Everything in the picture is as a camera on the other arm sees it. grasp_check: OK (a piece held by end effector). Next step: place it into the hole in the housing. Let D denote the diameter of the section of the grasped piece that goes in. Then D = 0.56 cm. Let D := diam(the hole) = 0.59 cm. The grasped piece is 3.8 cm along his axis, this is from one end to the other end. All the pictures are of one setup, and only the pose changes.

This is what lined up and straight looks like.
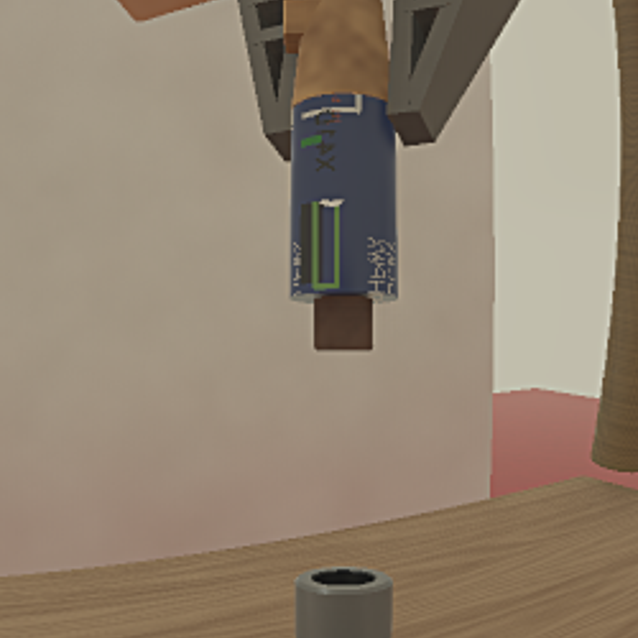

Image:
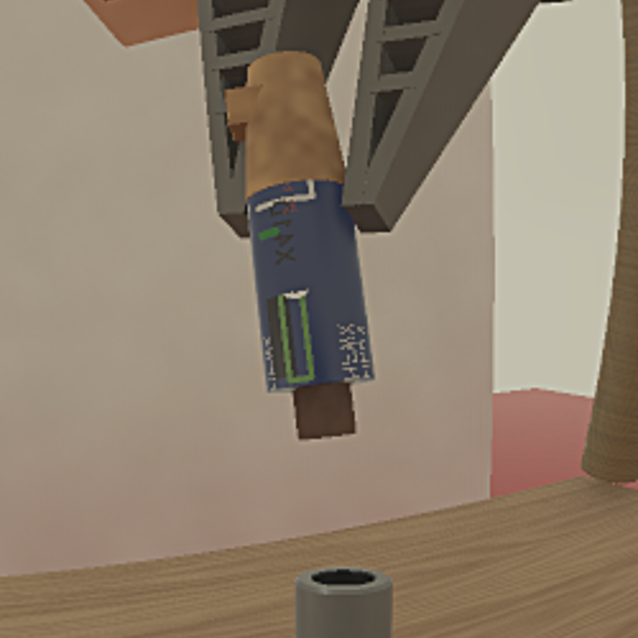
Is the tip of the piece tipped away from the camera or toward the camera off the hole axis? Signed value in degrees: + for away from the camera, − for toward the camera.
-3

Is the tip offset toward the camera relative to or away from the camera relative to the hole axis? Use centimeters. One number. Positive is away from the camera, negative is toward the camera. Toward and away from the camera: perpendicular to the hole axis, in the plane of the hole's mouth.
0.02

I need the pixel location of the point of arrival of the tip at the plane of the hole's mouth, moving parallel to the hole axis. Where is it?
(327,577)

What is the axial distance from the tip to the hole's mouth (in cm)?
1.37 cm

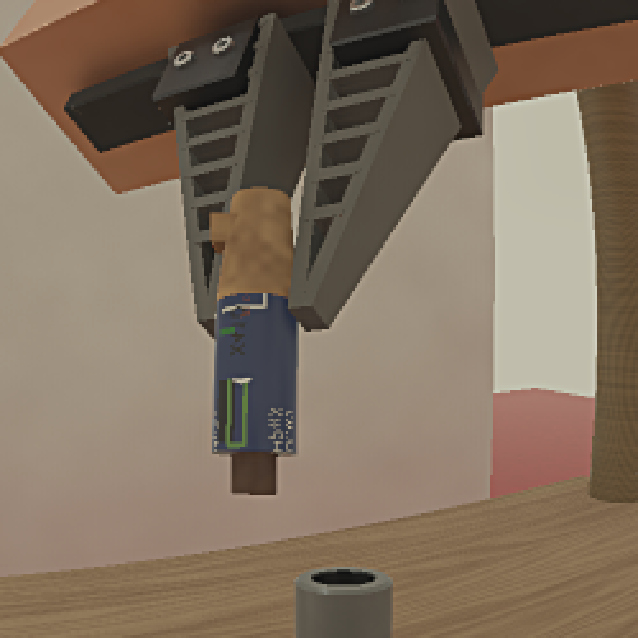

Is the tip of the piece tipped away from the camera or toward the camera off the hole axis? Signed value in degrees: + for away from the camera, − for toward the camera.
-10

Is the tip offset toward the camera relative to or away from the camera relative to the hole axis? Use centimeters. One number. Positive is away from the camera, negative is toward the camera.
1.91

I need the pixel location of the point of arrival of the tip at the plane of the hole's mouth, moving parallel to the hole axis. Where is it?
(254,537)

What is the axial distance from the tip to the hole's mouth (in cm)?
0.54 cm

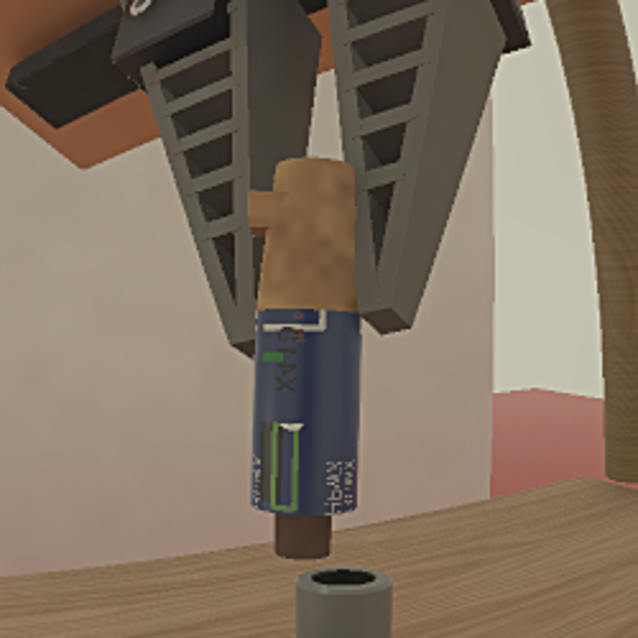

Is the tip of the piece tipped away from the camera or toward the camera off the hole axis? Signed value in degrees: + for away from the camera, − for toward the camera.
1

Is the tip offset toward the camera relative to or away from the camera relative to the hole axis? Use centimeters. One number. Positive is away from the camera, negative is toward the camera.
0.21

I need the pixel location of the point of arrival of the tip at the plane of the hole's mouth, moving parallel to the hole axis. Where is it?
(302,572)

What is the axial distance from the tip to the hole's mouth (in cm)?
0.19 cm

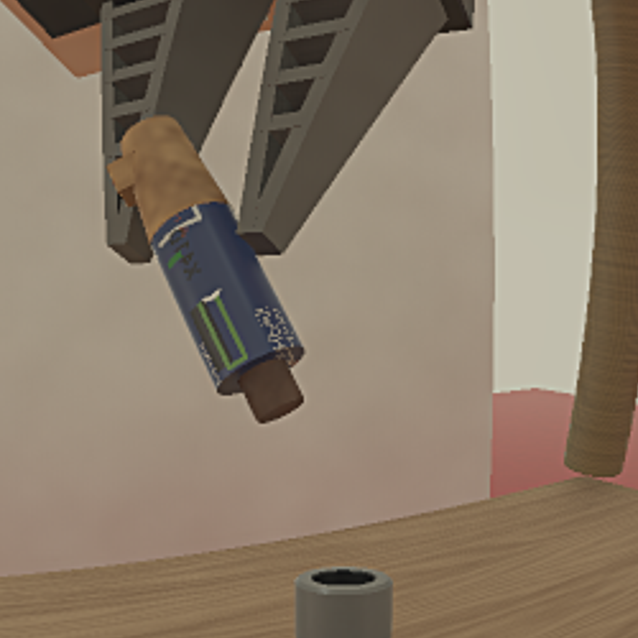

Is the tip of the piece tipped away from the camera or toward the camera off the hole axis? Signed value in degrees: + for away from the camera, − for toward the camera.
-15

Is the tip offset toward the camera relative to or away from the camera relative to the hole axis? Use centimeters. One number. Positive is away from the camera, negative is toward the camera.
0.77

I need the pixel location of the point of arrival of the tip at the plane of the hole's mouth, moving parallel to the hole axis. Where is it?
(282,559)

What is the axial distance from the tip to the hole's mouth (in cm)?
1.59 cm
